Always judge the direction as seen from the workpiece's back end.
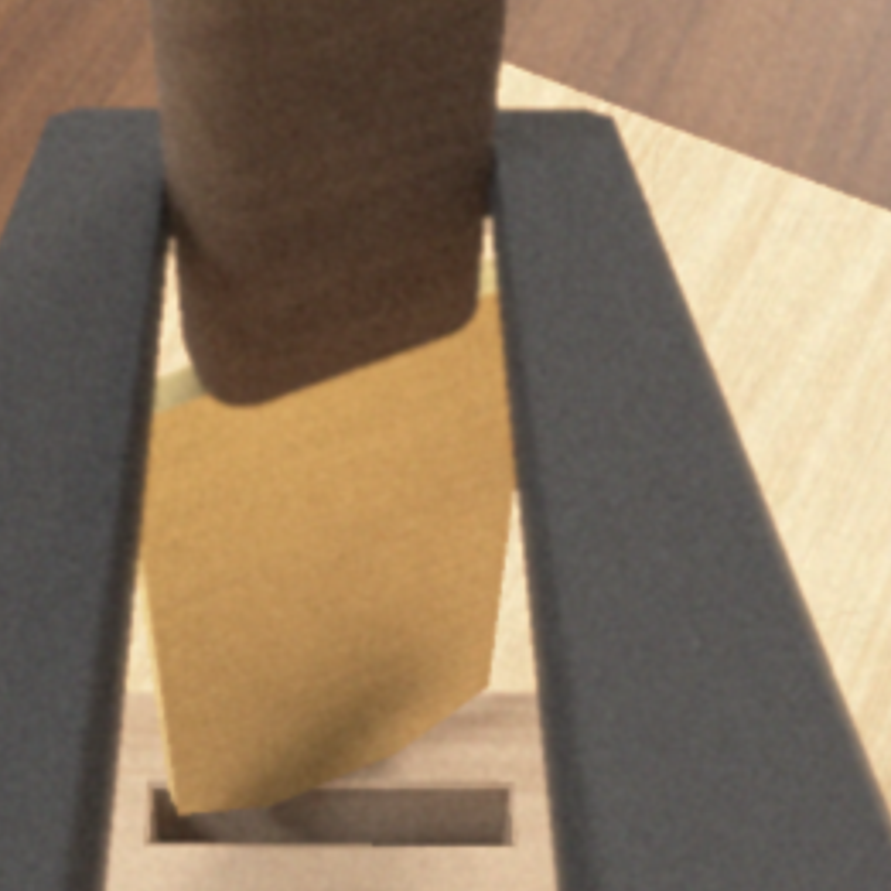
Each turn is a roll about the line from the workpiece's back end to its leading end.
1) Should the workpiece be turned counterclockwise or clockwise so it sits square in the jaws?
Clockwise
